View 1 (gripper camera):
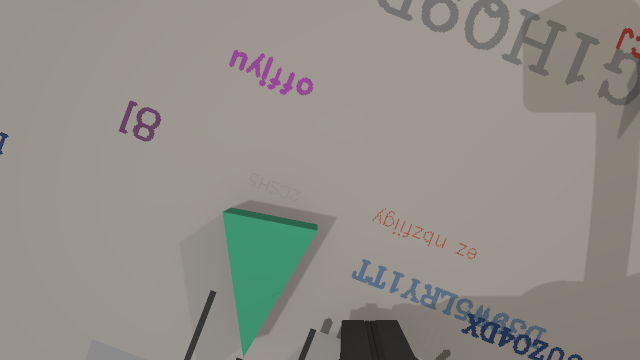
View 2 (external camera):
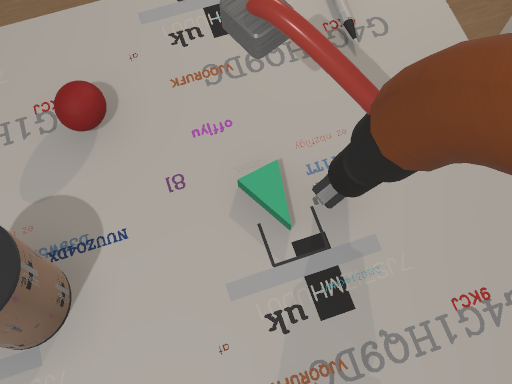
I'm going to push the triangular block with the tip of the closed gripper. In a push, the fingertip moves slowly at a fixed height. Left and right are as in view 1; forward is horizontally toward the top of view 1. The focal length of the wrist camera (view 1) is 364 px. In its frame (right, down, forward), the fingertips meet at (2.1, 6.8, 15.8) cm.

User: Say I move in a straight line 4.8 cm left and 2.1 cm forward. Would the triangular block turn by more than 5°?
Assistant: Yes.
